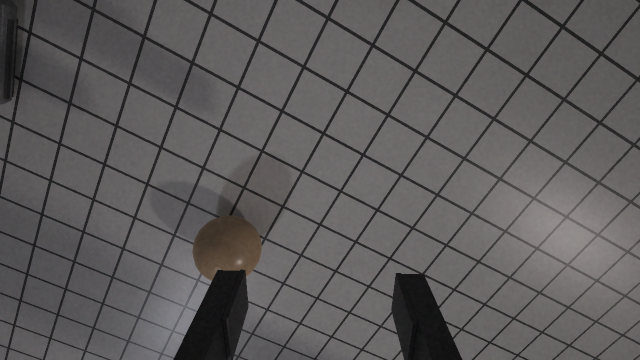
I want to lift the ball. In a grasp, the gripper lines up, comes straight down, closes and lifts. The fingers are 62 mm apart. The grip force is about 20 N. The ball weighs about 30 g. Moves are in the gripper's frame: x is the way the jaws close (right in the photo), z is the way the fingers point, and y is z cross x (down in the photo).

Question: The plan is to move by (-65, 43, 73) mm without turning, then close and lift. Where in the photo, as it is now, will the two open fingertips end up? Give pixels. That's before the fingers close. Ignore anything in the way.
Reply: (180, 264) and (270, 266)

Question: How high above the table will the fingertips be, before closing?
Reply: 27 mm

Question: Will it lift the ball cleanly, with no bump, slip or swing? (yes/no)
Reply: yes
